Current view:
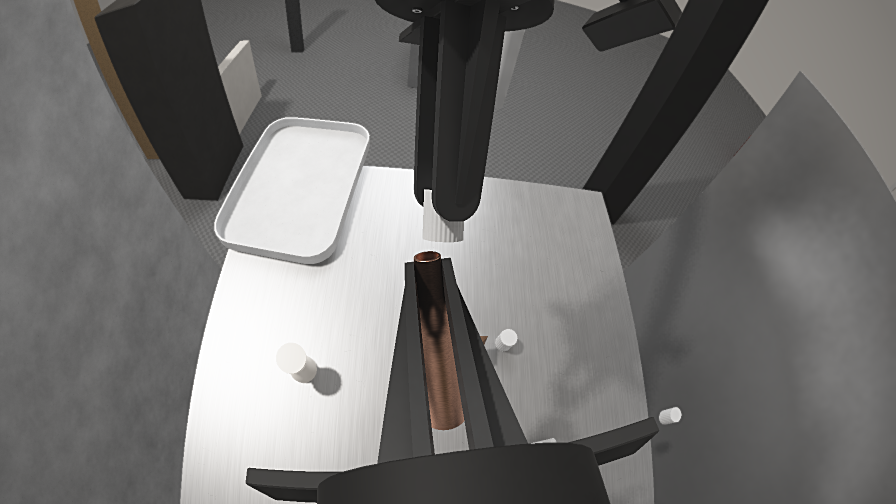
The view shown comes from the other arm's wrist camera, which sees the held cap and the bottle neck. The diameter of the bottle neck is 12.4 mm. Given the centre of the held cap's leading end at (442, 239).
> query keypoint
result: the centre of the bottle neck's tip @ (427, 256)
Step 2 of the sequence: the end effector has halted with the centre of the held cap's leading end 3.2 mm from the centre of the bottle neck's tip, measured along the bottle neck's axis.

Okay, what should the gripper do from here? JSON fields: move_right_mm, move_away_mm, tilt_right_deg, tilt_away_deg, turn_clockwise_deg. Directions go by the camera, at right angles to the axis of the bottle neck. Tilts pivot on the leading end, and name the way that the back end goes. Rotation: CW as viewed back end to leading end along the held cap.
{"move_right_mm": -7.9, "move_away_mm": -11.6, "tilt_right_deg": -7, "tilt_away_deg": -11, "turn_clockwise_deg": 0}
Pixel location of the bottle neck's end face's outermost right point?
(440, 254)
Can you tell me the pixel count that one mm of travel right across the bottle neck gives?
2.2
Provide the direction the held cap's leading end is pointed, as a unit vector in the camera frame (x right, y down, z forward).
[-0.04, 0.99, 0.15]
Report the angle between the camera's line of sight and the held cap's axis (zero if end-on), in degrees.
82
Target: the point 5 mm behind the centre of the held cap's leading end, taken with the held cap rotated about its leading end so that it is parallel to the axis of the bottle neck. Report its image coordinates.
(442, 229)
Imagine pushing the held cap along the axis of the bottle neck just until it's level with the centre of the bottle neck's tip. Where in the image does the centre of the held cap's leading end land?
(443, 245)
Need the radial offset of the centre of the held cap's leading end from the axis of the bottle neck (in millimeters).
14.1
